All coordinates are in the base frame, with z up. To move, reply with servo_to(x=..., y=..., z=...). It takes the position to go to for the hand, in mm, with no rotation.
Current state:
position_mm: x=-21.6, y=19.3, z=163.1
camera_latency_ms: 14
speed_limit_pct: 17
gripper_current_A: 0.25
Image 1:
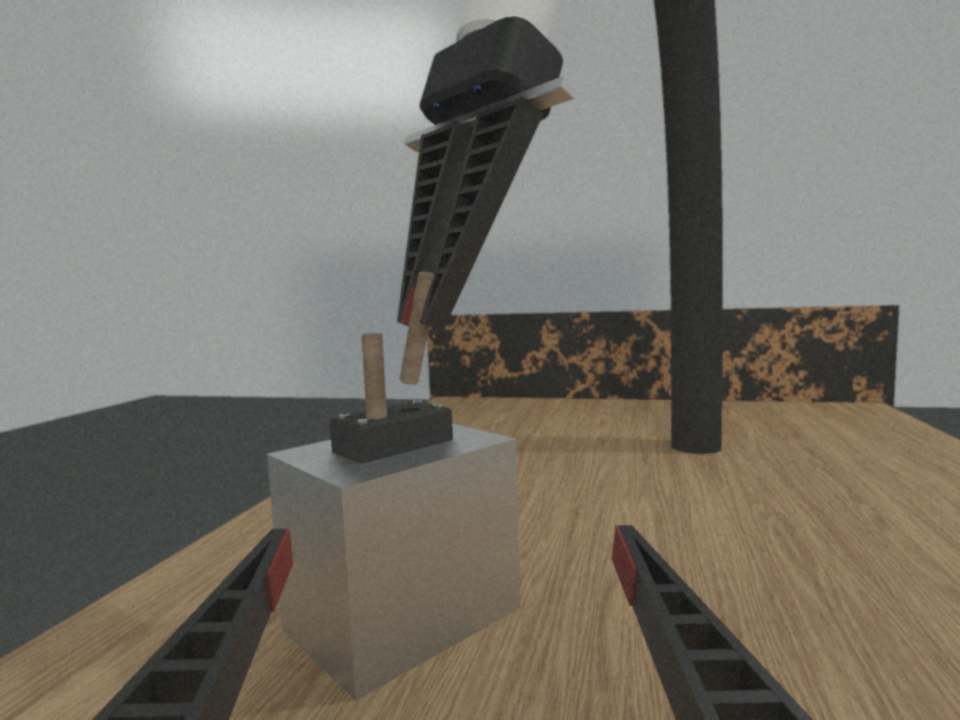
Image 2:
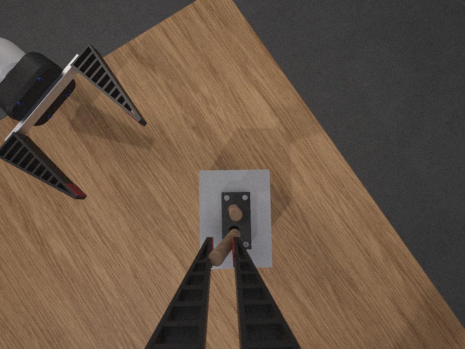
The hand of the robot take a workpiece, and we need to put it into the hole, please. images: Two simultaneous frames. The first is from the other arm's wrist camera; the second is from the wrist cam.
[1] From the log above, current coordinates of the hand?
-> x=-21.6, y=19.3, z=163.1
